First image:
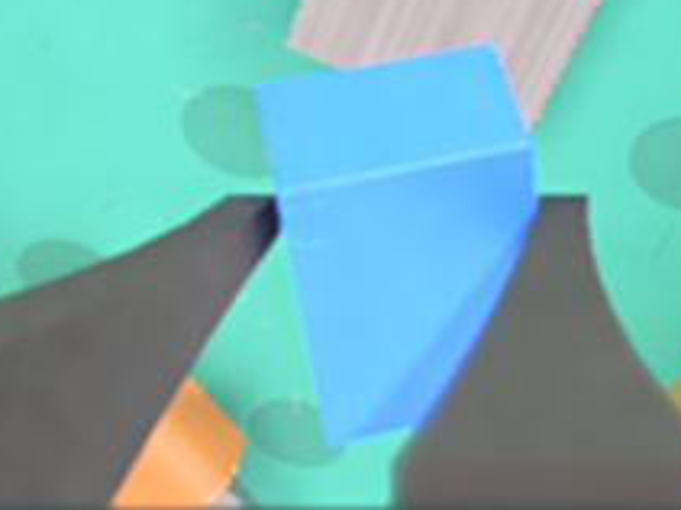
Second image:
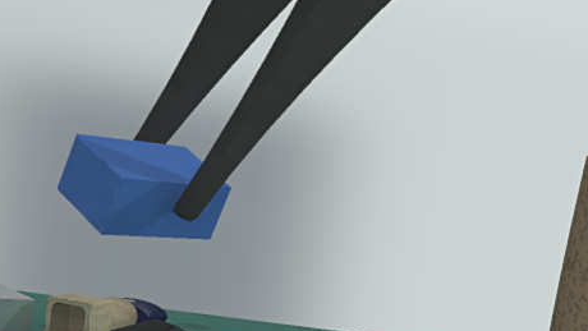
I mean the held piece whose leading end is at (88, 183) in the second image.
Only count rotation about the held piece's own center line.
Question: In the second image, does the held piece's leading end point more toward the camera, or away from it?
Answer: Toward
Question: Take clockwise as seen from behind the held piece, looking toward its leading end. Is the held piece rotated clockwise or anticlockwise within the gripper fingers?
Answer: Anticlockwise
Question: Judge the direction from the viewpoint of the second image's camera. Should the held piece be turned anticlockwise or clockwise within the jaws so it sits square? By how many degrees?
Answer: Anticlockwise, 16 degrees
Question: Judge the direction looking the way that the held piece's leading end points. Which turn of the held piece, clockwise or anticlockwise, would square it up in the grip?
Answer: Clockwise
